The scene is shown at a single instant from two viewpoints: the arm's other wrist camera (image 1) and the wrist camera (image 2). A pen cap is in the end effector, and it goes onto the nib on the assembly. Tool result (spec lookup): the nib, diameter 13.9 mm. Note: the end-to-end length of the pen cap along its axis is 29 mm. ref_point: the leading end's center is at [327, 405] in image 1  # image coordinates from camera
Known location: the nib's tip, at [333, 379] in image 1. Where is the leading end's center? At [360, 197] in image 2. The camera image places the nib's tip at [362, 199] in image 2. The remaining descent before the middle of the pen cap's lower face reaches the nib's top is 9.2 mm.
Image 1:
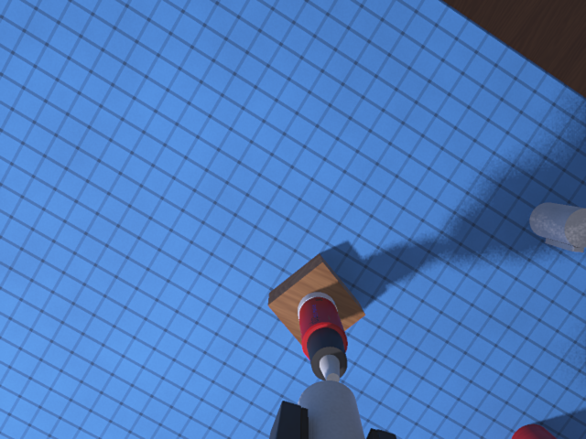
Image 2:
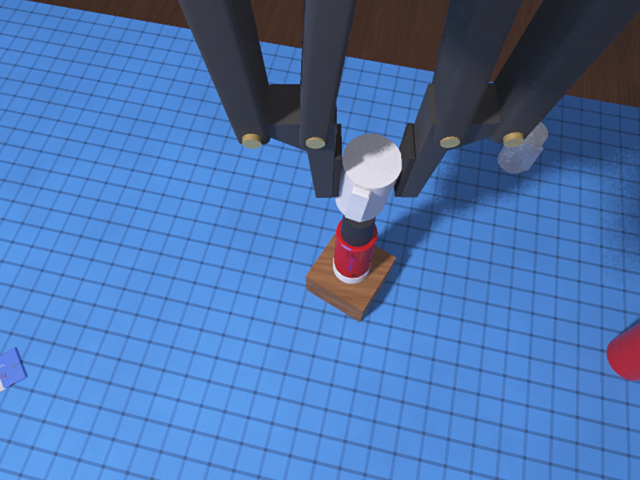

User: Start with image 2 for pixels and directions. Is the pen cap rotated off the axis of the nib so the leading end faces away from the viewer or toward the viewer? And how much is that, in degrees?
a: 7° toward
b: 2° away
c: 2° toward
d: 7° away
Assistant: d
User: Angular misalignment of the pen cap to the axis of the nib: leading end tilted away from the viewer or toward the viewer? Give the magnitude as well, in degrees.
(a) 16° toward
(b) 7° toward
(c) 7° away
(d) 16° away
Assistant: c
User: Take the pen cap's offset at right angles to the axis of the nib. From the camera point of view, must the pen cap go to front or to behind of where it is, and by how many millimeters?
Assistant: To behind, 4.3 mm
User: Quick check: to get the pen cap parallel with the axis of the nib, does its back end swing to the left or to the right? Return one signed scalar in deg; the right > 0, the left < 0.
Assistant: -4
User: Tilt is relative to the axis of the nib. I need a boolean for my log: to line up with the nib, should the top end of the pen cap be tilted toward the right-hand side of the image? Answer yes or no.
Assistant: no
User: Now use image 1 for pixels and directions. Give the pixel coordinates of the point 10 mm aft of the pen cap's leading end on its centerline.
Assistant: [330, 429]
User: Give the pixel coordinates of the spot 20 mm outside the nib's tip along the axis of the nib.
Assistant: [341, 414]
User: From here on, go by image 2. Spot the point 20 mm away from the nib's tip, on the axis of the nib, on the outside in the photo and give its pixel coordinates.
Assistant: [367, 170]
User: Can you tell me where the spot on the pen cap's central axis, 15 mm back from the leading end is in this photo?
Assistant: [366, 179]
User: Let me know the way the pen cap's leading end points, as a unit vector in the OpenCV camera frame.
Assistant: [-0.04, 0.29, 0.96]
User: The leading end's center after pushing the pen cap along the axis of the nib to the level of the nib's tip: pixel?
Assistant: [358, 209]
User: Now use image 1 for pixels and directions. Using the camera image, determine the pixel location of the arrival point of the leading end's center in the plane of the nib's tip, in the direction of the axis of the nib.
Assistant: [324, 389]
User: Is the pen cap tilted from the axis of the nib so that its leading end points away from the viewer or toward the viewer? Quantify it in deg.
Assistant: 8° toward
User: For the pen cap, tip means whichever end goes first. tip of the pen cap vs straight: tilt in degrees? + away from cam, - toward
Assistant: -8°
